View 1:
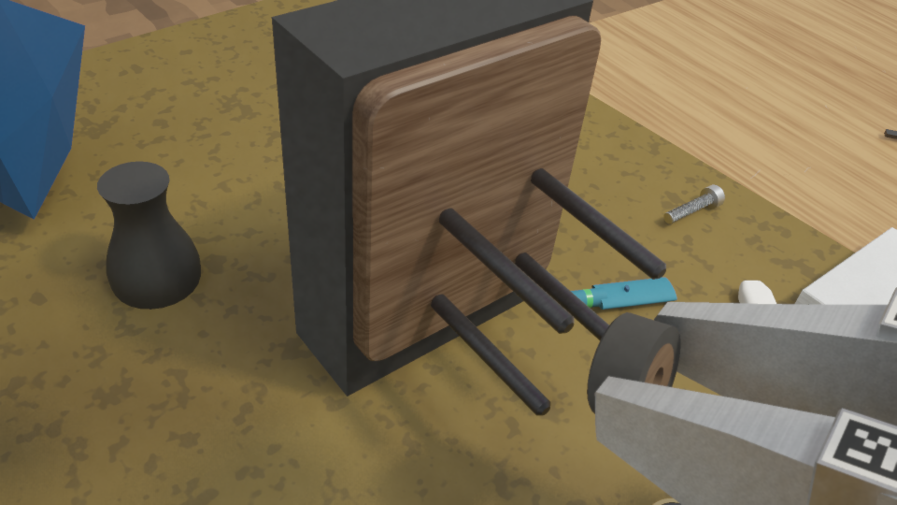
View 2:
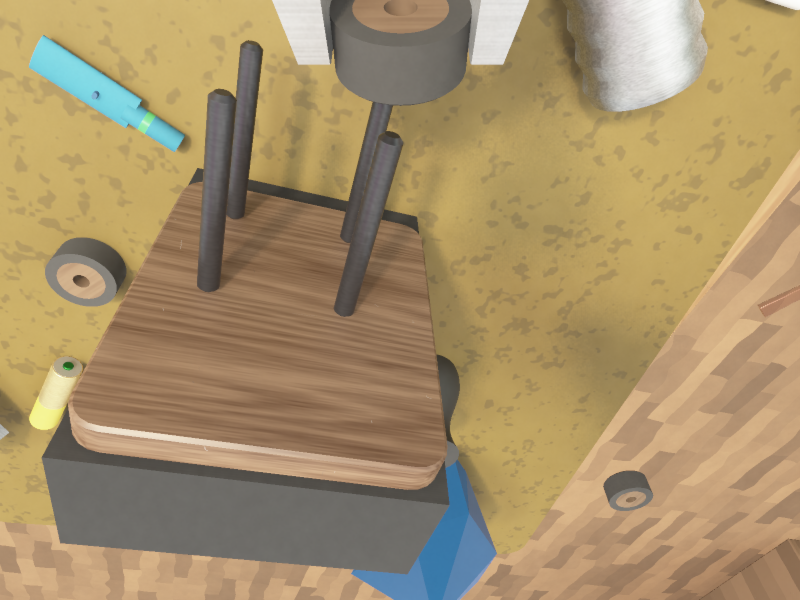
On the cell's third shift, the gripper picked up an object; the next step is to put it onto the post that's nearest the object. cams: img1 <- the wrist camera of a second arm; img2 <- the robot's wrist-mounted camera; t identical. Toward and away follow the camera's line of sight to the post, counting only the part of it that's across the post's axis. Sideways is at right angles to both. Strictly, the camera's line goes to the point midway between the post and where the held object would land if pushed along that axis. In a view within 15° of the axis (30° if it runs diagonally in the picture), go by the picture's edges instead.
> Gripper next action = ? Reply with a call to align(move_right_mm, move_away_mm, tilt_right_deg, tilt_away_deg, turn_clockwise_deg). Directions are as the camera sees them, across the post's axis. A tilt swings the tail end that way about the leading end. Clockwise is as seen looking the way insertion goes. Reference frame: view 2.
align(2.2, -1.2, 13, 18, 0)
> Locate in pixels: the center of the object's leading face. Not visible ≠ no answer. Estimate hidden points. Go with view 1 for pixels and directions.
x=611, y=362
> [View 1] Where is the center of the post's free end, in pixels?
x=569, y=327
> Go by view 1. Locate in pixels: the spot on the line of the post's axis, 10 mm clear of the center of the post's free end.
x=594, y=350
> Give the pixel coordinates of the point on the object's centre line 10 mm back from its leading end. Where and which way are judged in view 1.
x=645, y=374
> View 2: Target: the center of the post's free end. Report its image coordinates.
x=392, y=134
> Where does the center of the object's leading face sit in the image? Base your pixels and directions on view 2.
x=400, y=67
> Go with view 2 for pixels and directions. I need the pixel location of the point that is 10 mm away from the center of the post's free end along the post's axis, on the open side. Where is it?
x=403, y=94
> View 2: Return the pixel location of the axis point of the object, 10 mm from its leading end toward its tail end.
x=400, y=24
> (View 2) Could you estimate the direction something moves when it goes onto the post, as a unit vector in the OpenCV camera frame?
[-0.27, 0.75, 0.61]
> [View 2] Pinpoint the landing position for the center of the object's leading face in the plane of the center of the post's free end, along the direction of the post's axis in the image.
x=384, y=130
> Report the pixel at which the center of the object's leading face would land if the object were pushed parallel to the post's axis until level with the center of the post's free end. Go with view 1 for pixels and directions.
x=573, y=328
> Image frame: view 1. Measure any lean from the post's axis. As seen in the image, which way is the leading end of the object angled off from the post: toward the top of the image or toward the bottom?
bottom
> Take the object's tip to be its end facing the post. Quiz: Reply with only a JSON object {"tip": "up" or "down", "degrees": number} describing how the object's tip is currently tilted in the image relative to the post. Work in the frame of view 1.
{"tip": "down", "degrees": 22}
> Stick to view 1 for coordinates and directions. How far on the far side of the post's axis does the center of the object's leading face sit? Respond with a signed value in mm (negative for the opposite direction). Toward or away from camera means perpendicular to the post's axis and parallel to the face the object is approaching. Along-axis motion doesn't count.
2.4
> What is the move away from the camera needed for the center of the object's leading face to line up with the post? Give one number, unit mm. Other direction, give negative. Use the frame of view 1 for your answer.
-2.4
